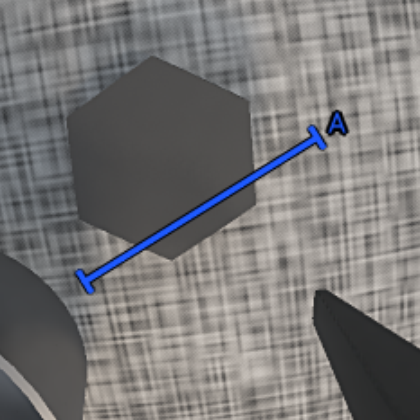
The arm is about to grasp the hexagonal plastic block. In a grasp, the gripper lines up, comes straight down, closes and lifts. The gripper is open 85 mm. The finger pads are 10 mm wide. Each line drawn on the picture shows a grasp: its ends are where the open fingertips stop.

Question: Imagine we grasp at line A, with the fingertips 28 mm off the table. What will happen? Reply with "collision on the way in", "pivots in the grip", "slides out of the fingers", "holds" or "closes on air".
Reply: closes on air
